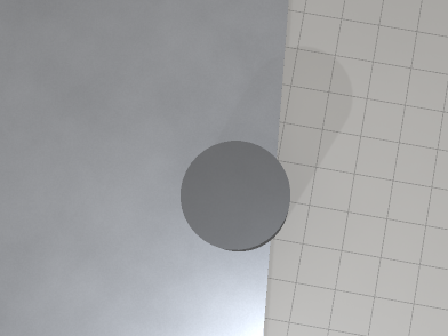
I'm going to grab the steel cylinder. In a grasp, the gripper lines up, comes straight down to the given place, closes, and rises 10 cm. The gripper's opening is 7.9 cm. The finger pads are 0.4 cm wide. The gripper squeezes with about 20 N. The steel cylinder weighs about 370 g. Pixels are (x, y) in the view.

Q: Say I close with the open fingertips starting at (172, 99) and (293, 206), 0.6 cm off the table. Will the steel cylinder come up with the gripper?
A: No
